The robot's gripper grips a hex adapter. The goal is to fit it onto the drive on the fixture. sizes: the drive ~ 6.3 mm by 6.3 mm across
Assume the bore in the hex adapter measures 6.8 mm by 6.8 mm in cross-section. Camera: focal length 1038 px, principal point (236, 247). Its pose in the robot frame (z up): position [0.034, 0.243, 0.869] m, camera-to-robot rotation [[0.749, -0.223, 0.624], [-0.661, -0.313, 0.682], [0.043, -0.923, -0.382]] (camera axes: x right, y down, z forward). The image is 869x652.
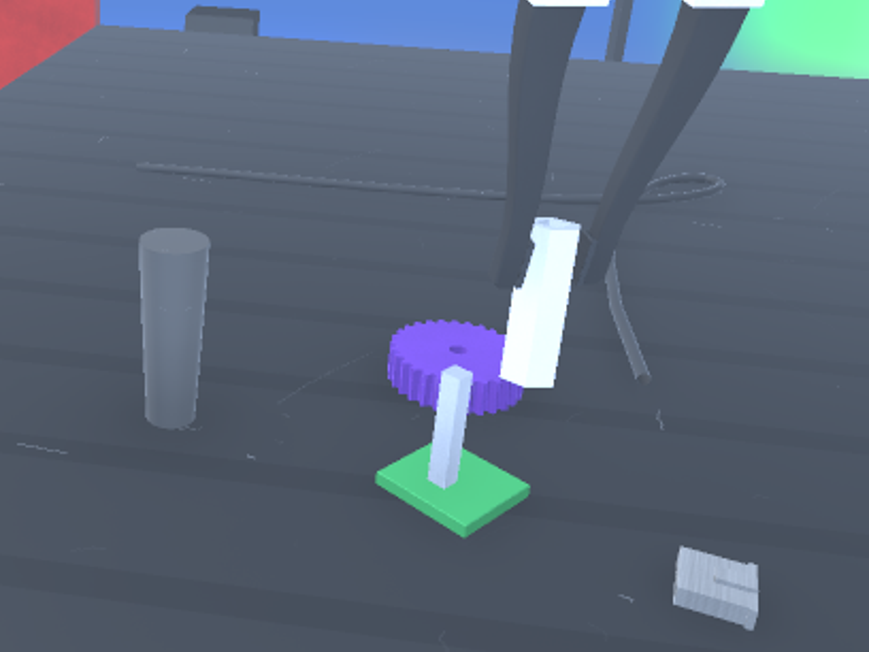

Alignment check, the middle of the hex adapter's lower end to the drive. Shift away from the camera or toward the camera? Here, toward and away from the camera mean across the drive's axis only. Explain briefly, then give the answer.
Bottom at (527, 377), drive at (457, 372)
Gap along the axis ≈ 7.1 mm
Pushed straight on, it lands at (523, 401)
Its miss has a component of 16.8 px toward the camera
Scale that way ≈ 1.75 px/mm
Offset = 16.8 / 1.75 = 9.6 mm
Final answer: away

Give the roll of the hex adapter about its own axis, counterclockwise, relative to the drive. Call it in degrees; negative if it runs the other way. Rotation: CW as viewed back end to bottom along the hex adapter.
-1

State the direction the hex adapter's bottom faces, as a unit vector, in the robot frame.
[-0.12, -0.08, -0.99]

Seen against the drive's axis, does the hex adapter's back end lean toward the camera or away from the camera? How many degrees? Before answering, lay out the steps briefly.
If it were straight, the hex adapter would be seen about 62° from end-on
It's seen about 70° from end-on
Its back end leans 70 - 62 = 8° away from the camera, so its bottom points toward the camera
Final answer: away, 8 degrees

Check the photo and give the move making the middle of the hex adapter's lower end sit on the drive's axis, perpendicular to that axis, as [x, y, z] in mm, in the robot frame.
[-1.4, 20.6, 0.0]

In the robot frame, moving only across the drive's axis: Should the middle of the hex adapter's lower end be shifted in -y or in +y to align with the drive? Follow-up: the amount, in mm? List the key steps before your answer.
Move right ≈ -18.3 mm, along [0.52, -0.85, 0.00]
Move away from the camera ≈ 9.6 mm, along [0.85, 0.52, 0.00]
y: -18.3 × -0.85 + 9.6 × 0.52 = 20.5 mm
Final answer: +y, 20.5 mm

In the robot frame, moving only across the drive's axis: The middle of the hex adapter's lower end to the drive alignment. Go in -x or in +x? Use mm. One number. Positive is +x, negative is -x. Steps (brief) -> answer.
Move right ≈ -18.3 mm, along [0.52, -0.85, 0.00]
Move away from the camera ≈ 9.6 mm, along [0.85, 0.52, 0.00]
x: -18.3 × 0.52 + 9.6 × 0.85 = -1.4 mm
Final answer: -1.4
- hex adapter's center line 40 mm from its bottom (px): (550, 231)
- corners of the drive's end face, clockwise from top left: (441, 371), (455, 364), (473, 373), (459, 380)
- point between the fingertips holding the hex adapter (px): (544, 282)
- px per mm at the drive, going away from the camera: 1.7
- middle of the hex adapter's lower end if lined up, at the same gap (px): (460, 349)
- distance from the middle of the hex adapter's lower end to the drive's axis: 20.7 mm
